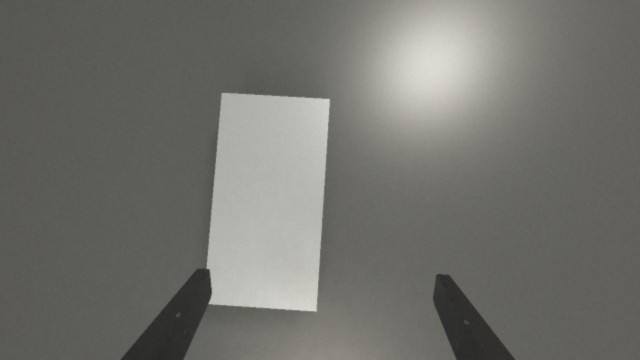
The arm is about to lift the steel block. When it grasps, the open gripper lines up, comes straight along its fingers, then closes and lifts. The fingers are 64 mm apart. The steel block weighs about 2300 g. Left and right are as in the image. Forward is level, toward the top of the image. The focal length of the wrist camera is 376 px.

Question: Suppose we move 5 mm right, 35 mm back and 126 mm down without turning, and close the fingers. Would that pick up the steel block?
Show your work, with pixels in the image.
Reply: Open fingertips: (279, 299) and (383, 302)
Their height above the table: 12 mm
Way in: a finger hits the steel block at (276, 299).
Answer: No

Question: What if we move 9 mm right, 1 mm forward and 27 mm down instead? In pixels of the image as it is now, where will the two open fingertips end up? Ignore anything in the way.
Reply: (257, 263) and (436, 267)

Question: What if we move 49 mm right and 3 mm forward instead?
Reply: (383, 272) and (608, 278)

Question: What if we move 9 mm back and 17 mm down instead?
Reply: (225, 298) and (419, 303)

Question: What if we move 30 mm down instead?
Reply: (235, 264) and (410, 268)
